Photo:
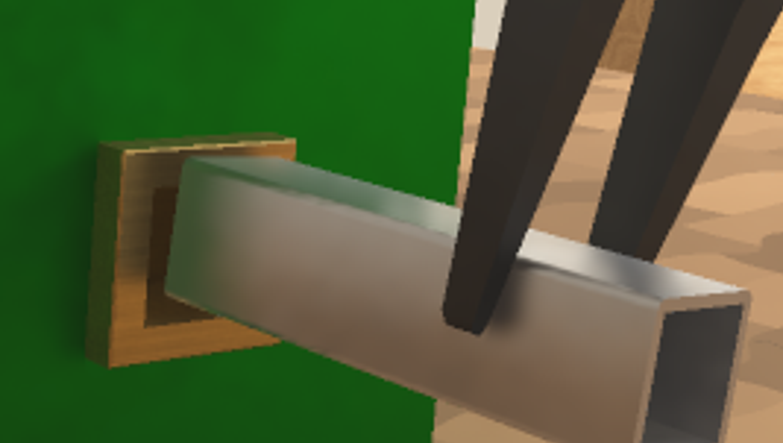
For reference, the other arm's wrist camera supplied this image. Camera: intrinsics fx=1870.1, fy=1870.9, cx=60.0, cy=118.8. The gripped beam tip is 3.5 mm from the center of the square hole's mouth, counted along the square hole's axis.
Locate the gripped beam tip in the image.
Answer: (223,225)
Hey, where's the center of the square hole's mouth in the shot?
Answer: (206,252)
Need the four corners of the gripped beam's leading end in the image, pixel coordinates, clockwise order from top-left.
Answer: (183,157), (281,156), (261,290), (163,297)
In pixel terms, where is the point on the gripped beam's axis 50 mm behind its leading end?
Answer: (513,321)
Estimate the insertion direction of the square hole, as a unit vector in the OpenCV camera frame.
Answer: [-0.55, -0.18, 0.82]
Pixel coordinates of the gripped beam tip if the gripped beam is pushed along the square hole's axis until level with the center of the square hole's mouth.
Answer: (208,220)
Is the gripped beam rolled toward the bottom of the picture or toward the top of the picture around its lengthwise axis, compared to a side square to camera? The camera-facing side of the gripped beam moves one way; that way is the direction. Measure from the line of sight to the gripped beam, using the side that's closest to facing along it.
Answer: Down
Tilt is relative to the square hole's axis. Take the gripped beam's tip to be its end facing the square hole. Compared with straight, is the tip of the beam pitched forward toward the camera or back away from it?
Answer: The tip is pitched forward toward the camera.
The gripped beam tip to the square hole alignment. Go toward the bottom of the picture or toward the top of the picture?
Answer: Down
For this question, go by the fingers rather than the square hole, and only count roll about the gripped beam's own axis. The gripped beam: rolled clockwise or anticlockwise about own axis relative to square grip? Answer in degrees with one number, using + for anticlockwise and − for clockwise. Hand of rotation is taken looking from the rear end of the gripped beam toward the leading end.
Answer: 16.9
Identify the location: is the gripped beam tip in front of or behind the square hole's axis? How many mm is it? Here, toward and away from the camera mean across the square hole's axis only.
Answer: In front, 1.7 mm
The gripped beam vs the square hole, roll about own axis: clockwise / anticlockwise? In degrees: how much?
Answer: Clockwise, 4.3°
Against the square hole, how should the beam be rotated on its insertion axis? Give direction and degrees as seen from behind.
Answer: Anticlockwise 4.3°
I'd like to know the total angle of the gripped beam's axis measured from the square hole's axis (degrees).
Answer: 7.1°
